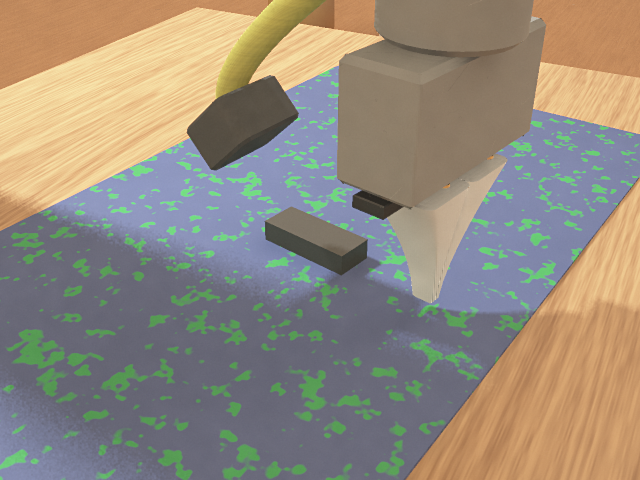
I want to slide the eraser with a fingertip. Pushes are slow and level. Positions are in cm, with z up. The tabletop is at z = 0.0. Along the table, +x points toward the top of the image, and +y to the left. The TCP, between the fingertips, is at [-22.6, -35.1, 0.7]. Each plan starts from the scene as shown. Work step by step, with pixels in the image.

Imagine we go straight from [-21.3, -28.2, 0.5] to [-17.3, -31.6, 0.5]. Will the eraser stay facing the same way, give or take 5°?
Center of mass: [315, 239]
Path: [278, 283] to [346, 239]
Looking along the push, its line passes 1.2 cm right of the center of mass.
Pushing on the right turns it counterclockwise.
Answer: No.

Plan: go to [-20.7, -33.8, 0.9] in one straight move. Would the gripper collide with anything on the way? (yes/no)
Path of the gripper's tip: [425, 297] to [393, 271]
Height above the table: 0.7 cm to 0.9 cm
Nothing is in the way.
Answer: no

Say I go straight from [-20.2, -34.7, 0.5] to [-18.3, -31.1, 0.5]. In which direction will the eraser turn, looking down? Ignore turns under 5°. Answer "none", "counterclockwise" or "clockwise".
Center of mass: [315, 239]
Path: [410, 271] to [336, 250]
Looking along the push, its line passes 0.3 cm left of the center of mass.
That leaves almost no lever to turn it.
Answer: none

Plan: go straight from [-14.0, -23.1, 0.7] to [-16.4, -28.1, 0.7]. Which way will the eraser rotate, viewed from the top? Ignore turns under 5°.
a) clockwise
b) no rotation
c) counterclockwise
Center of mass: [315, 239]
Path: [192, 204] to [280, 227]
Looking along the push, its line passes 0.1 cm left of the center of mass.
That leaves almost no lever to turn it.
Answer: b

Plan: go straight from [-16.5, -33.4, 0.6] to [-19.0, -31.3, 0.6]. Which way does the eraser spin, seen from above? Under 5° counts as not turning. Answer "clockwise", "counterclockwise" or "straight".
Center of mass: [315, 239]
Path: [380, 229] to [341, 255]
Looking along the push, its line passes 2.1 cm left of the center of mass.
Pushing on the left turns it clockwise.
Answer: clockwise

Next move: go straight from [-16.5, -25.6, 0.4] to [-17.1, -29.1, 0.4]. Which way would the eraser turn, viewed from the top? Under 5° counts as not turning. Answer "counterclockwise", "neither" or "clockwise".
Center of mass: [315, 239]
Path: [233, 233] to [299, 239]
Looking along the push, its line passes 0.1 cm left of the center of mass.
The fingertip meets that side 50° from head-on, so it slides along it, and the force ends up left of the center of mass.
That turns it clockwise.
Answer: clockwise

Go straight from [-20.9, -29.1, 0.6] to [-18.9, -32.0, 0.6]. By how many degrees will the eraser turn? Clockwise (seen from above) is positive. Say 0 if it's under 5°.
Center of mass: [315, 239]
Path: [296, 277] to [354, 255]
Looking along the push, its line passes 2.4 cm right of the center of mass.
Pushing on the right turns it counterclockwise.
Answer: -26

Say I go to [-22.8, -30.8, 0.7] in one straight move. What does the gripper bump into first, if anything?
Path of the gripper's tip: [425, 297] to [332, 299]
Height above the table: 0.7 cm to 0.7 cm
Nothing is in the way.
Answer: Nothing
